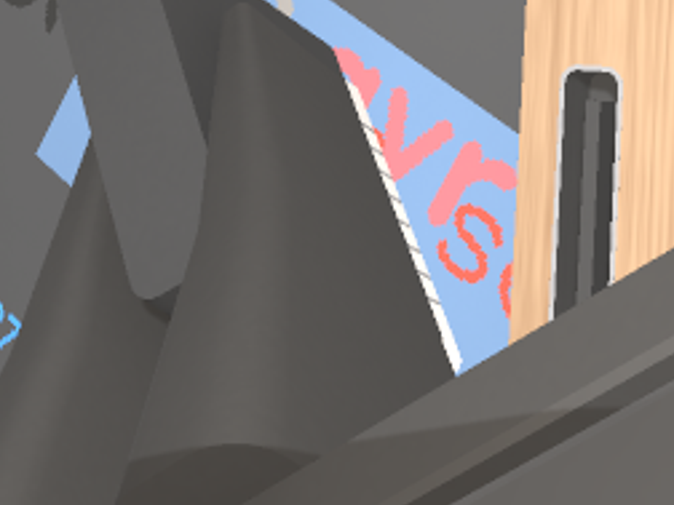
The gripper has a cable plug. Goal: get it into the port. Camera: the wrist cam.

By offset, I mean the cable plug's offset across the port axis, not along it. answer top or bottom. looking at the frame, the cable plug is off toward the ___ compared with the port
bottom
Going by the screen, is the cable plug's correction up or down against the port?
The correction is up on the screen.
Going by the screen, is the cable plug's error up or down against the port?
The error is down on the screen.
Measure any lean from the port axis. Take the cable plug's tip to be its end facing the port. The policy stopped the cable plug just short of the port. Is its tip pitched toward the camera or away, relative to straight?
Its tip is pitched away from the camera.
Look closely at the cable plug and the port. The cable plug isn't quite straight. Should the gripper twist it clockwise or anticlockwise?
clockwise
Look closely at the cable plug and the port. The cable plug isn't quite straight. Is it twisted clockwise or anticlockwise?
anticlockwise
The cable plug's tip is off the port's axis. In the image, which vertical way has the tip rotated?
Down
